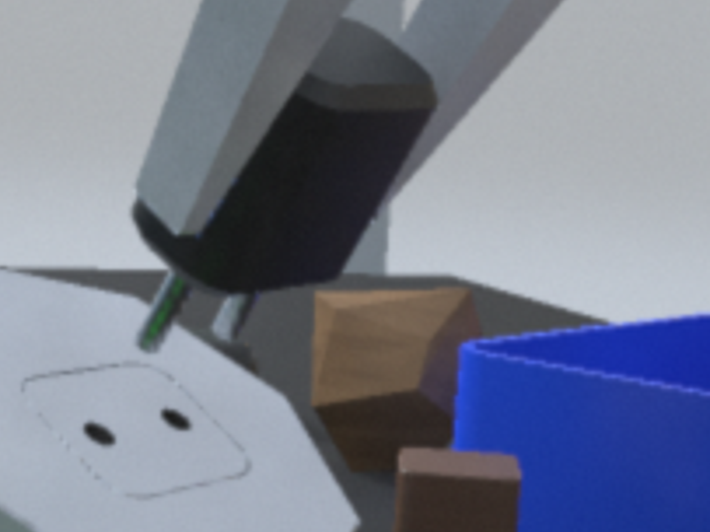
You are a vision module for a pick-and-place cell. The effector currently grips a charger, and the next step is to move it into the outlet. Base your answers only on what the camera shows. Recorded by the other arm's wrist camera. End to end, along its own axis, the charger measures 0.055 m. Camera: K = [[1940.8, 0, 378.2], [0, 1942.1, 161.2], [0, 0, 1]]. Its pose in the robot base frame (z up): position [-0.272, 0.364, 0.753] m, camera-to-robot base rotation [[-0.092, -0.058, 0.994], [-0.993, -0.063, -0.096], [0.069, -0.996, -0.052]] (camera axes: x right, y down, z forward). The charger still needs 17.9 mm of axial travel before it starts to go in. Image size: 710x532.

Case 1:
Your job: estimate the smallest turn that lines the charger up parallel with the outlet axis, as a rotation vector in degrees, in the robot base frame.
[2, 1, 1]

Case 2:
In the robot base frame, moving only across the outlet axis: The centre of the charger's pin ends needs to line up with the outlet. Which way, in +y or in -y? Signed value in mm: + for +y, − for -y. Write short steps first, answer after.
Move right ≈ 0.6 mm, along [-0.07, -0.89, -0.45]
Move away from the camera ≈ 1.0 mm, along [0.94, -0.21, 0.26]
y: 0.6 × -0.89 + 1.0 × -0.21 = -0.7 mm
Answer: -0.7

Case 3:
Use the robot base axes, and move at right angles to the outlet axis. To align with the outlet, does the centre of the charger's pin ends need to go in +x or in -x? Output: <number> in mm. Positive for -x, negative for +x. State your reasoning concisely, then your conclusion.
Move right ≈ 0.6 mm, along [-0.07, -0.89, -0.45]
Move away from the camera ≈ 1.0 mm, along [0.94, -0.21, 0.26]
x: 0.6 × -0.07 + 1.0 × 0.94 = 0.9 mm
Answer: -0.9

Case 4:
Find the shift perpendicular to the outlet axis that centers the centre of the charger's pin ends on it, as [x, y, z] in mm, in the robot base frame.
[0.9, -0.8, 0.0]

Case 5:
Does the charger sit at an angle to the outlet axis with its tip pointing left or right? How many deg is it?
Right, 2 degrees

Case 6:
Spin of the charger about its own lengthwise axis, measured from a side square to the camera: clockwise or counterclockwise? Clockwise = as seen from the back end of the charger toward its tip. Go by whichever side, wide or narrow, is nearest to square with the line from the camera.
Clockwise

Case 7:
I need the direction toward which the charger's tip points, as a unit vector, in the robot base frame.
[0.35, 0.37, -0.86]
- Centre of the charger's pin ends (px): (185,340)
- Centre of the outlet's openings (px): (138,426)
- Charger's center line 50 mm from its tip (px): (329,76)
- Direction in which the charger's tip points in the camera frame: [-0.46, 0.81, 0.35]
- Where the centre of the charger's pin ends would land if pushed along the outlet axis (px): (133,427)
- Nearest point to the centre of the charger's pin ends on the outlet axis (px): (190,340)
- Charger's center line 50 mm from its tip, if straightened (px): (340,79)
